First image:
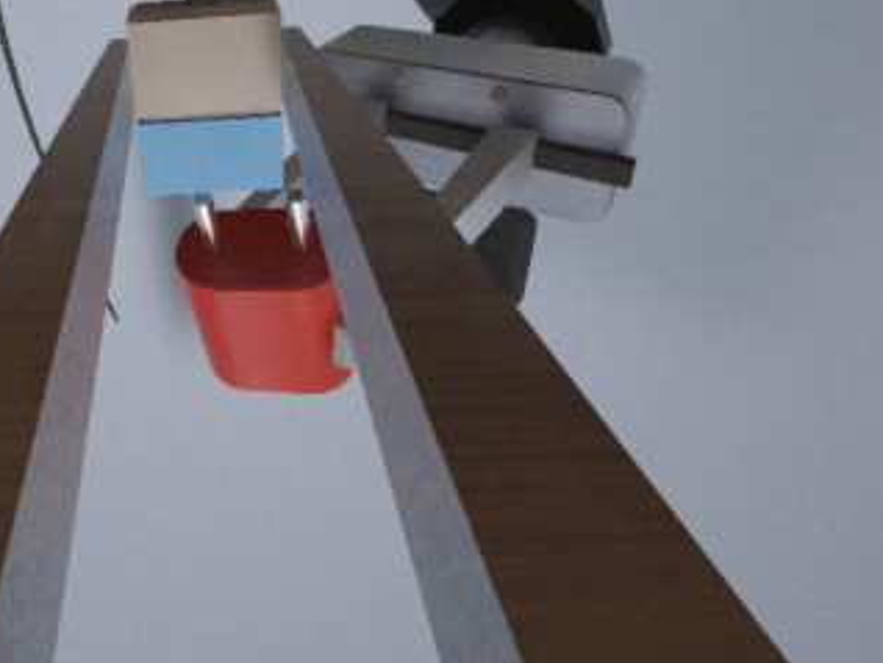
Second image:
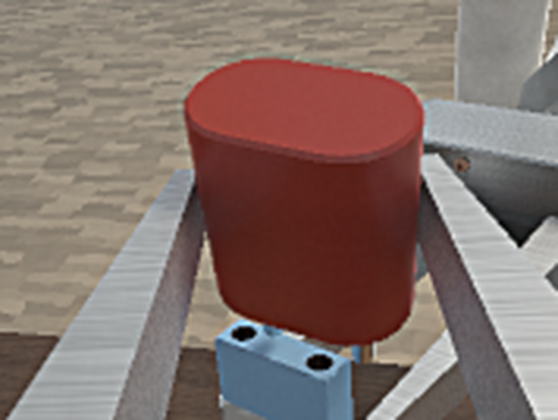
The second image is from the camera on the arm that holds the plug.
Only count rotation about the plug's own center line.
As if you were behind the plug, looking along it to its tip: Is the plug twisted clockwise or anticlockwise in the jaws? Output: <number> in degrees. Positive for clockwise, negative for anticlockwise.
24.9
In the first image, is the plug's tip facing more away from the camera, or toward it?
toward
